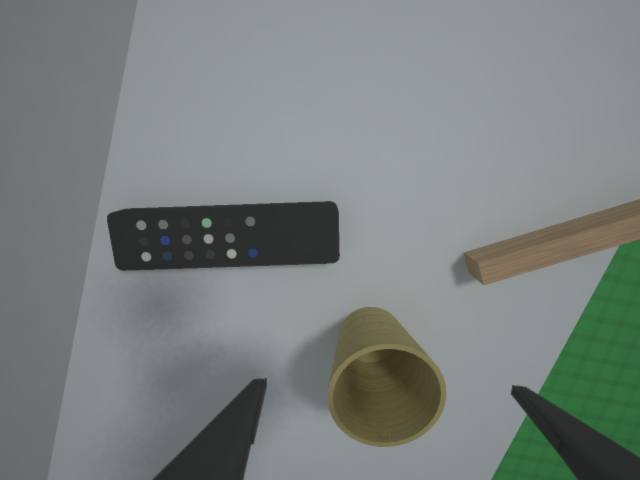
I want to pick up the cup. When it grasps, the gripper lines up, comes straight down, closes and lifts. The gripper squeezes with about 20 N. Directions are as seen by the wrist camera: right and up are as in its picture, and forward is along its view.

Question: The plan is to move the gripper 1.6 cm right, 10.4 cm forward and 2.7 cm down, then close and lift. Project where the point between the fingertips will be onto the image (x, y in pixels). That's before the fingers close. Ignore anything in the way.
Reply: [382, 362]

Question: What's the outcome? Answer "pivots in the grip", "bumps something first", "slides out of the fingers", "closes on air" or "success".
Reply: success
